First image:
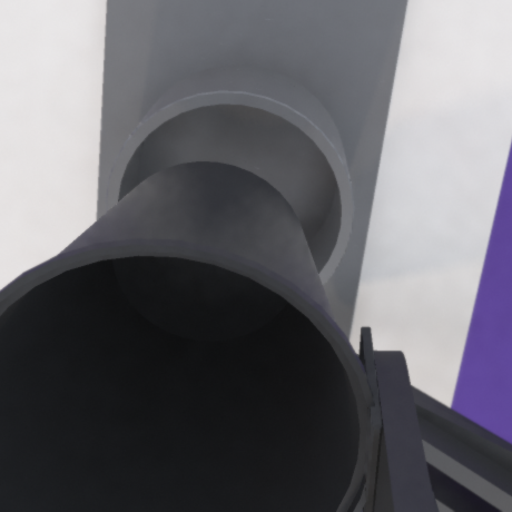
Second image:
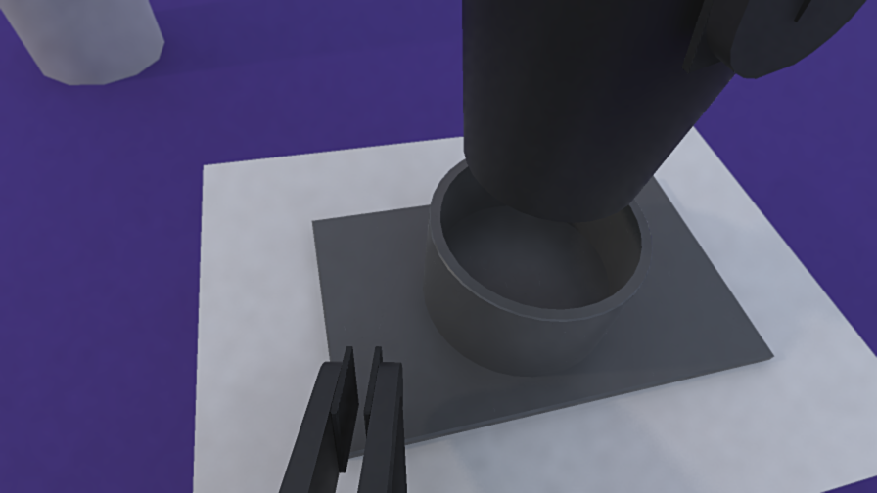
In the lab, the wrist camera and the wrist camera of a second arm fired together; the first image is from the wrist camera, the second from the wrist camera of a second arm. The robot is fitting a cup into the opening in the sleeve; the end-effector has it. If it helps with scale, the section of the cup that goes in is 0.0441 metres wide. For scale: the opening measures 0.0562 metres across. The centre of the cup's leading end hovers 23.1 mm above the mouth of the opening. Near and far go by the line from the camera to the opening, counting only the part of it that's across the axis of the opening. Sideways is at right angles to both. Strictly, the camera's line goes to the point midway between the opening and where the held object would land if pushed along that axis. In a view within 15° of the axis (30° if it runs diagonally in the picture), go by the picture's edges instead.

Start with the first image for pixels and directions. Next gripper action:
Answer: It's lined up and straight, so guide it straight in.
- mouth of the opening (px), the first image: (230, 213)
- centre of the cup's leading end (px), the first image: (207, 255)
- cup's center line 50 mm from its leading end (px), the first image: (174, 386)
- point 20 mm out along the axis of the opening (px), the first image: (222, 245)
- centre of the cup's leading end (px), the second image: (553, 152)
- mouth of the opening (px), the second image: (540, 221)
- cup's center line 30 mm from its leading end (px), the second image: (592, 39)
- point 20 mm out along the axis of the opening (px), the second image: (559, 169)
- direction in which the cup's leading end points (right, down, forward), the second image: [-0.08, 0.59, 0.80]
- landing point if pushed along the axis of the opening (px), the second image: (532, 213)
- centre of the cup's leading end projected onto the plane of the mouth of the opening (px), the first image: (217, 217)
